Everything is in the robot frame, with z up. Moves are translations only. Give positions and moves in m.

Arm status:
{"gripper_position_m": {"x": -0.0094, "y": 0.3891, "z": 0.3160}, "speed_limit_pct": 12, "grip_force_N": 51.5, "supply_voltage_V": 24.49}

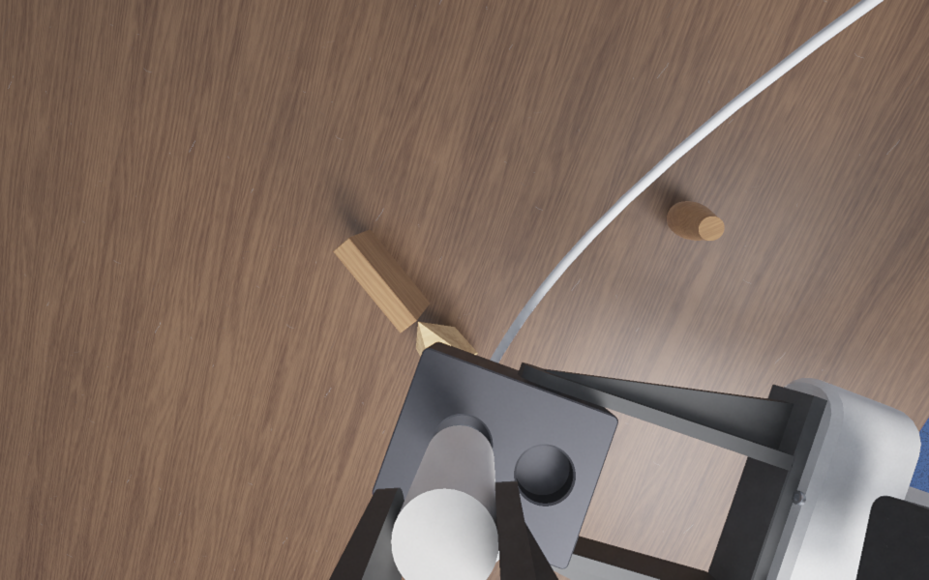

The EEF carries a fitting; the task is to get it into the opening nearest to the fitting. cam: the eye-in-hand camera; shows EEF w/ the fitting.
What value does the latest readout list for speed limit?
12%

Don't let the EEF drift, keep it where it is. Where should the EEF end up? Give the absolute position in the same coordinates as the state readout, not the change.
{"x": -0.0094, "y": 0.3891, "z": 0.3160}
